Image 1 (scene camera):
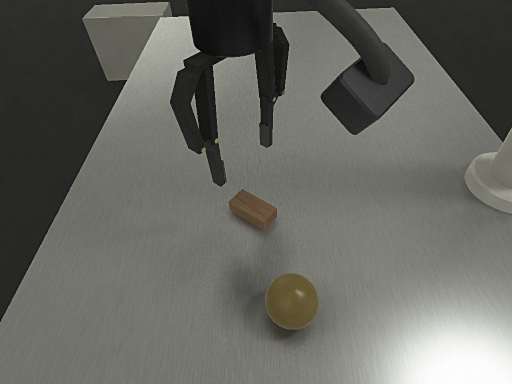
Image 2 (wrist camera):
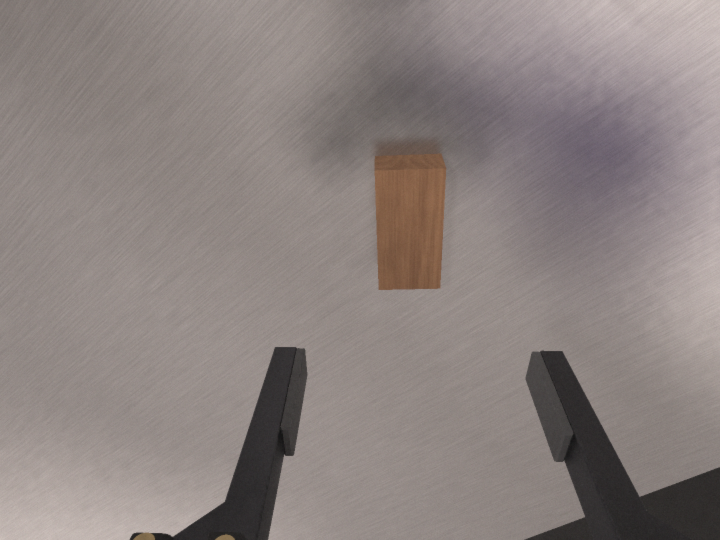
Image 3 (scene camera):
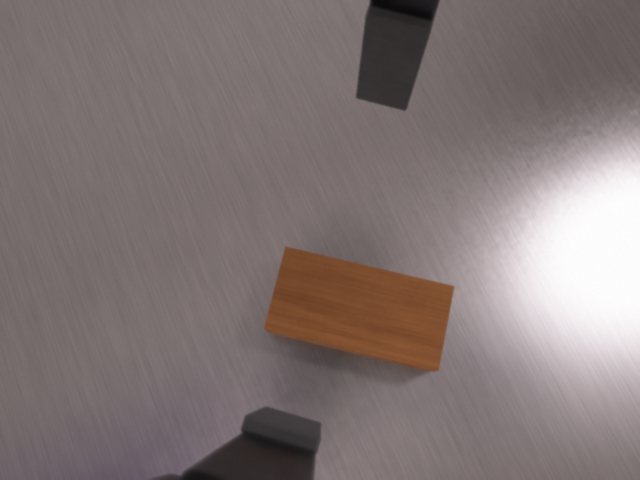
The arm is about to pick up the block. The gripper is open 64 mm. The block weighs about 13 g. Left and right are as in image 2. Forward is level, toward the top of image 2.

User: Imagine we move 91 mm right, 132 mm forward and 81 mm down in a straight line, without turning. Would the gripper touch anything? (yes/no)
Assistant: yes
